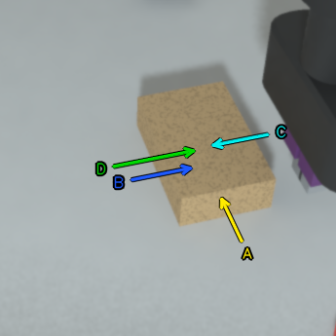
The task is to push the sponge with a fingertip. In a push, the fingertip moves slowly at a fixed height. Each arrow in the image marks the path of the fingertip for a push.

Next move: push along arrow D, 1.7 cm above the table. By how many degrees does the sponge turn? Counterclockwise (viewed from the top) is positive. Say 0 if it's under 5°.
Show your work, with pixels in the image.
The push goes from (113, 166) to (193, 150).
In the image, it goes mostly right.
The center of mass is at (202, 150).
The push's line passes through the center of mass.
Pushing right, through the center of mass, slides it with almost no turn.
Answer: 0
